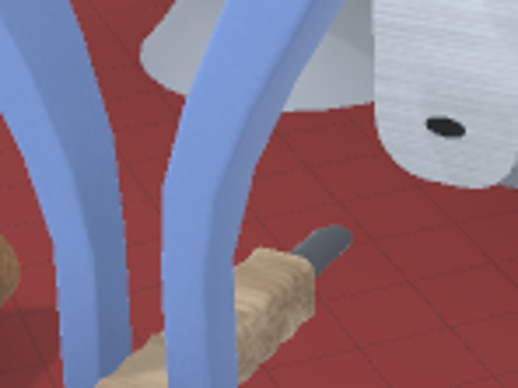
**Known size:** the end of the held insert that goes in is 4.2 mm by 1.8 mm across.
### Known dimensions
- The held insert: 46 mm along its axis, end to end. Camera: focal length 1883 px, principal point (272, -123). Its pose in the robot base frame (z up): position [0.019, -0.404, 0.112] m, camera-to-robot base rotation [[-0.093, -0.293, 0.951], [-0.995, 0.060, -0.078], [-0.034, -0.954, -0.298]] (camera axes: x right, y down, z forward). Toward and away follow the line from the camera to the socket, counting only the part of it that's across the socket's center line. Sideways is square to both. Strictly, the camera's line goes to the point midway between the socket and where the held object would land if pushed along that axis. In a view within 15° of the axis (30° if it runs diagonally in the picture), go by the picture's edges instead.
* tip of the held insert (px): (339, 231)
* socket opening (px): (445, 127)
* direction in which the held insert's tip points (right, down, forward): [0.50, -0.28, 0.82]
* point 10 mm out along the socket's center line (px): (405, 164)
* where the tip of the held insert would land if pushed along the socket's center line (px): (433, 143)
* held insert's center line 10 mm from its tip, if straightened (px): (291, 276)
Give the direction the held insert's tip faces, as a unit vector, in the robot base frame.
[0.82, -0.58, 0.01]
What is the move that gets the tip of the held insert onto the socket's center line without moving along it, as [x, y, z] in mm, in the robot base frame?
[-0.8, -1.2, 2.2]
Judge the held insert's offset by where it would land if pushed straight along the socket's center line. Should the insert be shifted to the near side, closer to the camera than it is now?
Yes
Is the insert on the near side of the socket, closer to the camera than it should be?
No
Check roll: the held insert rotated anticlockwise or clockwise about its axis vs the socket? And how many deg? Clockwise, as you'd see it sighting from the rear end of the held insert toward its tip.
0 degrees
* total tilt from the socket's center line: 1 degree
